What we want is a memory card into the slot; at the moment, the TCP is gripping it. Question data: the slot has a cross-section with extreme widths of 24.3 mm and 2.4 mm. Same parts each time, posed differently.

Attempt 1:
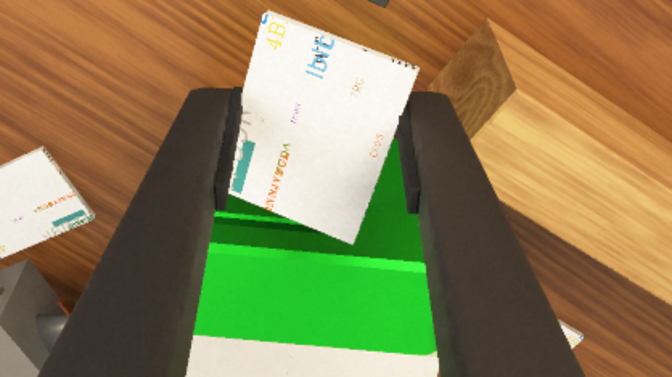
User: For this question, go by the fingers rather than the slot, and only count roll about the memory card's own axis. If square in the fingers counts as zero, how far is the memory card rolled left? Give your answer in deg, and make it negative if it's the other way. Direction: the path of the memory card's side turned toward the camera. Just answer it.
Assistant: 16
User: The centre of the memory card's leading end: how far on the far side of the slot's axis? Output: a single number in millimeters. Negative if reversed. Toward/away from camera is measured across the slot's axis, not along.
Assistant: -15.3
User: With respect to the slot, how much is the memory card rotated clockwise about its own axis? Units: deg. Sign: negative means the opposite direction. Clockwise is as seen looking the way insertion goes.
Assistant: 16
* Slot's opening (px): [261, 222]

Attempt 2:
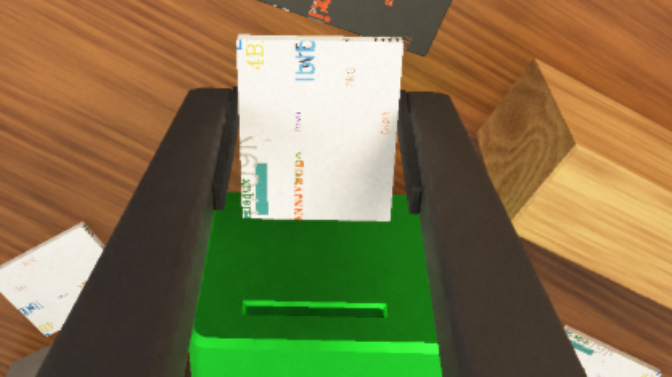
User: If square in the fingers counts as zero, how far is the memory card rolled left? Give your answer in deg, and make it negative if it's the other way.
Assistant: 0
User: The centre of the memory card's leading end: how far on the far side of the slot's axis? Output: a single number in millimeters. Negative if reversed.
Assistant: 0.0
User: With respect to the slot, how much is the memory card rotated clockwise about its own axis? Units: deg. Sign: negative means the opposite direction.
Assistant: 0
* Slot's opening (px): [314, 309]

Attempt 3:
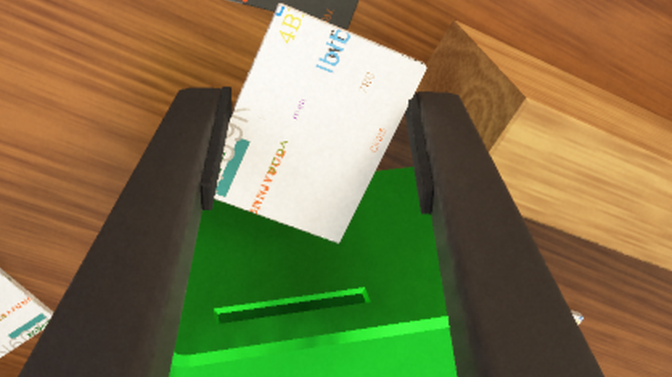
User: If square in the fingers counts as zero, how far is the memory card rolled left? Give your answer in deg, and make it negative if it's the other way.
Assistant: -6
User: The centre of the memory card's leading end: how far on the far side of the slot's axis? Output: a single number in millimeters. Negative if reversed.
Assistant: 4.1
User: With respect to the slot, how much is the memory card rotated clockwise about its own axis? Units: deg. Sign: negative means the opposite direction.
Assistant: 10
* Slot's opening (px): [292, 305]

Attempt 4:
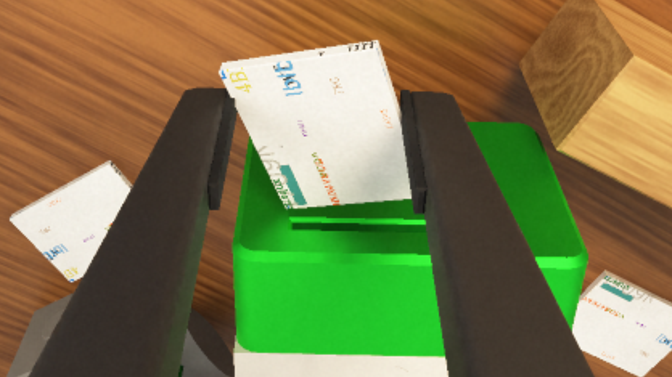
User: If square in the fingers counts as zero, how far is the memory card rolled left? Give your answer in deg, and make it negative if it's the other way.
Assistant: 8
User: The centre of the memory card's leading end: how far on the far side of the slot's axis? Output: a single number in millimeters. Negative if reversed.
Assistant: 1.3
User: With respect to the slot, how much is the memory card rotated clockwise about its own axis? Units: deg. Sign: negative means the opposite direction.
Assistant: 10
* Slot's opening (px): [363, 224]

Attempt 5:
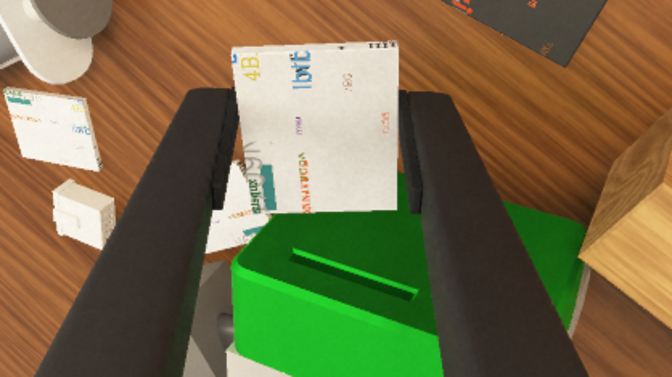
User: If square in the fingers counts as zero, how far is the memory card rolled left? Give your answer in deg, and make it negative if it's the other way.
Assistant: 0
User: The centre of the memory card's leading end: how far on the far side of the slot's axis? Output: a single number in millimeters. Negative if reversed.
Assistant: -4.7
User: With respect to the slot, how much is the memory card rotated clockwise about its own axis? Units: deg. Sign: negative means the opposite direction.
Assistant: -26
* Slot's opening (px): [349, 274]

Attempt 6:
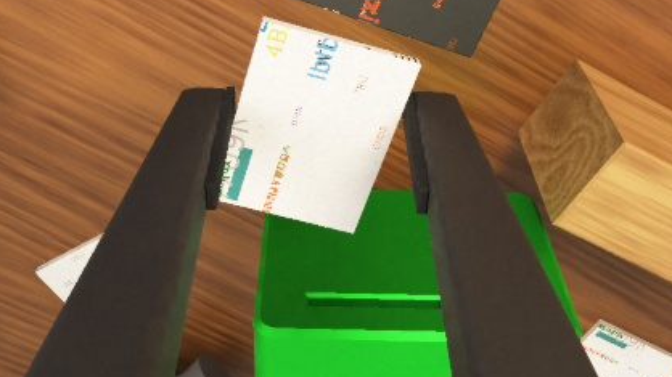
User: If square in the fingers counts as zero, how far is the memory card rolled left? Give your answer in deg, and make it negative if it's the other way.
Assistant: -1
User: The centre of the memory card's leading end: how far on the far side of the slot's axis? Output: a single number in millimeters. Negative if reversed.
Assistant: -6.3
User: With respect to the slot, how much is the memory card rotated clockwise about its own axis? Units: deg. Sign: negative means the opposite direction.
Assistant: -1
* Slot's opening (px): [374, 300]

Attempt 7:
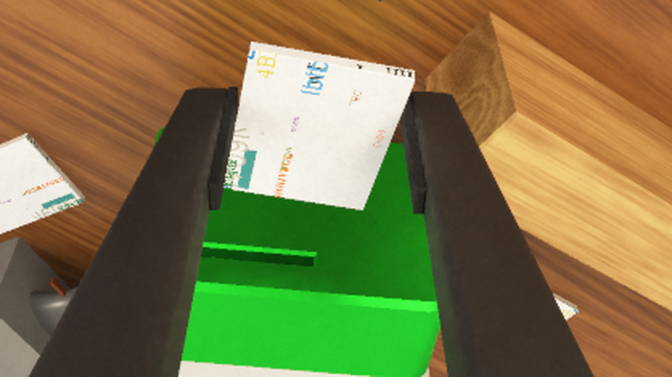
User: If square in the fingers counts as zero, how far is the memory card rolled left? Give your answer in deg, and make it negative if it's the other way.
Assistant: 2
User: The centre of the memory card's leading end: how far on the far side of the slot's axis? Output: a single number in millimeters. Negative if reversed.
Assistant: 0.0
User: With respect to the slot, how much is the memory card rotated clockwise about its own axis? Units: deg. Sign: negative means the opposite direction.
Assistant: 0
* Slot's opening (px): [247, 253]

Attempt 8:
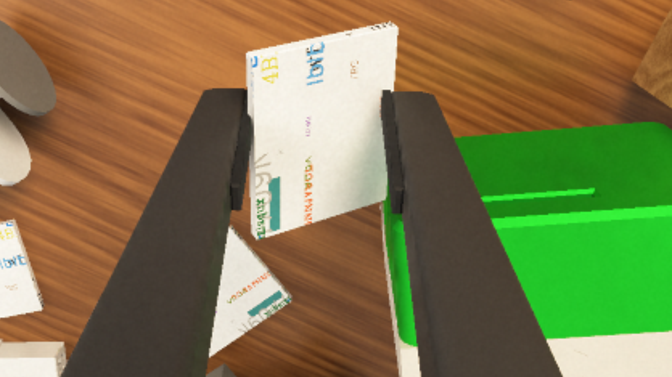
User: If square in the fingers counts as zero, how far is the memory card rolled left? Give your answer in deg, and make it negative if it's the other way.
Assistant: -29
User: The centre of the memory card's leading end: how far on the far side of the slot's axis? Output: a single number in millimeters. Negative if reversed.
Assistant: -5.9
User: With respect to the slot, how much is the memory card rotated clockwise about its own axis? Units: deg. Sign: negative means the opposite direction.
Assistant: -29
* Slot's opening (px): [520, 198]
